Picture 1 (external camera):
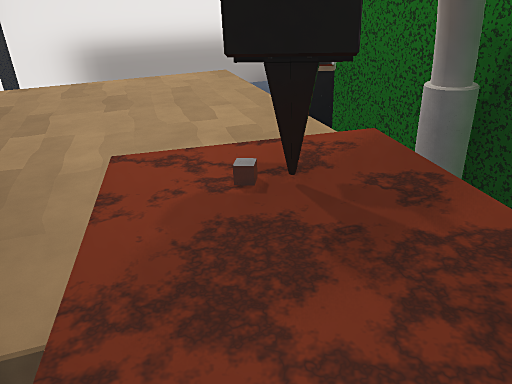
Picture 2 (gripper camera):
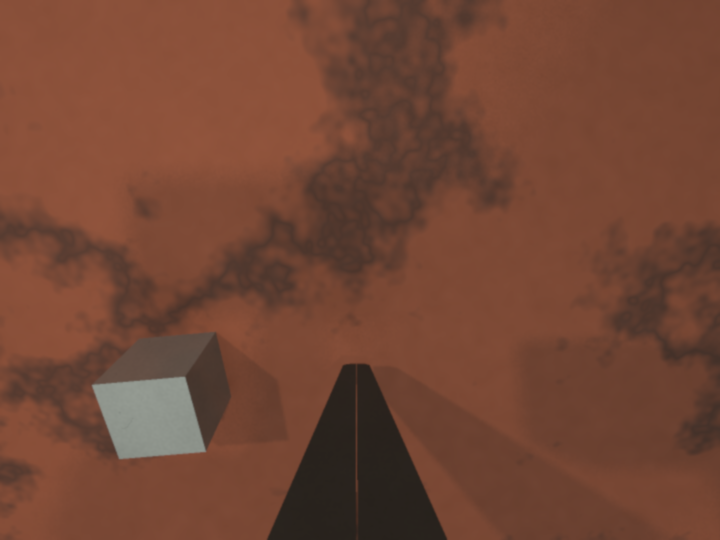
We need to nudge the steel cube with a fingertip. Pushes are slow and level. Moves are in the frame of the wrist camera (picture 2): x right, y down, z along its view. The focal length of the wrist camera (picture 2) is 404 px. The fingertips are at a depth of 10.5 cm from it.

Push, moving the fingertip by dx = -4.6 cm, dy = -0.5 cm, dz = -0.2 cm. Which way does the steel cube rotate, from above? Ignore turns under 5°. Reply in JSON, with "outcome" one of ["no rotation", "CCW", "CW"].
{"outcome": "CCW"}

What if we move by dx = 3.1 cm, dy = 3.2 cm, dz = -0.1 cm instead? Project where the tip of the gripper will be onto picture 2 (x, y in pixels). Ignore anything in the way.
(475, 498)

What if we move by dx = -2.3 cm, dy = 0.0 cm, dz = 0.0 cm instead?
(266, 371)

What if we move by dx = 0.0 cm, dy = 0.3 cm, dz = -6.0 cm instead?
(351, 532)
